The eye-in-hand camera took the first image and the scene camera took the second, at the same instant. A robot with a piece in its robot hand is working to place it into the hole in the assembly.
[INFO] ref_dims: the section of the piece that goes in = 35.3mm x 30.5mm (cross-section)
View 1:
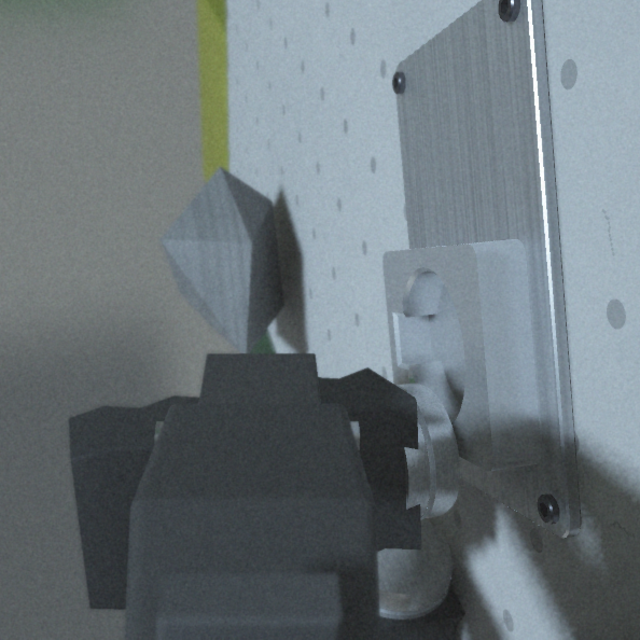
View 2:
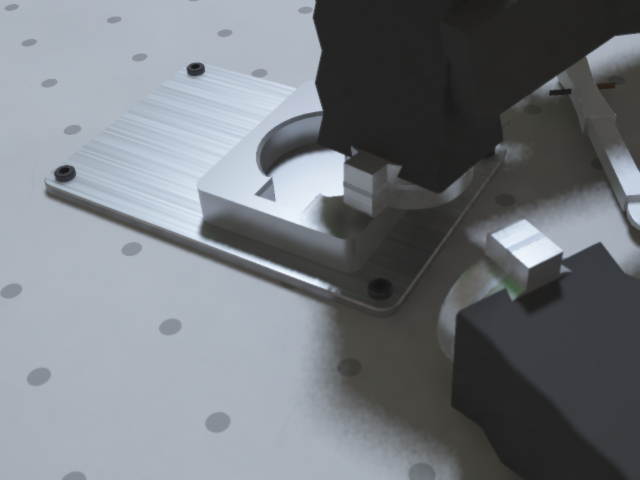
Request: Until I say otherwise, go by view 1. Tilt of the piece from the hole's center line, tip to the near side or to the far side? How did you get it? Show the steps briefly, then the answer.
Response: If it were straight, the piece would be seen about 70° from end-on
It's seen about 66° from end-on
Its back end leans 70 - 66 = 4° to the near side, so its tip points to the far side
Answer: far side
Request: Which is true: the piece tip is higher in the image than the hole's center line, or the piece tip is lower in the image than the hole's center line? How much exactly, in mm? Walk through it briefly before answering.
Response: Tip at (429, 447), hole at (430, 347)
Gap along the axis ≈ 1.7 mm
Pushed straight in, it lands at (436, 446)
Its miss has a component of 98.8 px toward the bottom of the picture
Scale that way ≈ 4.41 px/mm
Offset = 98.8 / 4.41 = 22.4 mm
Answer: 22.4 mm lower
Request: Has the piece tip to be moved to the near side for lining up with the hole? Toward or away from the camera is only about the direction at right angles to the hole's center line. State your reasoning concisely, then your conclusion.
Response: View 1: tip at (429, 447), hole at (430, 347)
View 2: tip at (408, 173), hole at (328, 150)
Let g be the gap along the axis, d the offset away from view 1's camera, and s the offset downward in view 1
s ≈ 22.4 mm
In view 1 it looks 3.2 mm out along the axis: 0.93 g + 0.37 d - 0.02 s = 3.2
In view 2 it looks -6.6 mm out along the axis: 0.81 g - 0.55 d - 0.21 s = -6.6
Solving: g = 1.6 mm, d = 5.8 mm
Answer: yes
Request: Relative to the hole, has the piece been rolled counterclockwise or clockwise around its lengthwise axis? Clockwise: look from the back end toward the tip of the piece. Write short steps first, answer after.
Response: Across its tip, its midline runs from (427, 387) to (431, 505)
Matched to the hole, that would run from (423, 386) to (435, 508)
So it's rolled about 8° clockwise
Answer: clockwise
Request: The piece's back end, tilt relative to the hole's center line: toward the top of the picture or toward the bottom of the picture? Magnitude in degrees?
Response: 1° down
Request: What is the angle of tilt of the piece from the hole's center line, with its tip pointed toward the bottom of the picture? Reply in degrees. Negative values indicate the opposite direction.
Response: -1
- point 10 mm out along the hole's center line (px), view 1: (388, 353)
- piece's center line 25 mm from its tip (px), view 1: (326, 465)
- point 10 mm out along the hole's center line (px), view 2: (325, 117)
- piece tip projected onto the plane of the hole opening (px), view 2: (408, 178)
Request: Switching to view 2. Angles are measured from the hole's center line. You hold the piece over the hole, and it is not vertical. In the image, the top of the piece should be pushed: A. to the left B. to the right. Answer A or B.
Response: A
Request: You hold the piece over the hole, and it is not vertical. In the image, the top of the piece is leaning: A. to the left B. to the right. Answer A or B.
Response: B
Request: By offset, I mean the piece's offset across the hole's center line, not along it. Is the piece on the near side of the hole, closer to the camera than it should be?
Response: Yes
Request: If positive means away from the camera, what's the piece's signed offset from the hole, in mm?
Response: -12.6 mm
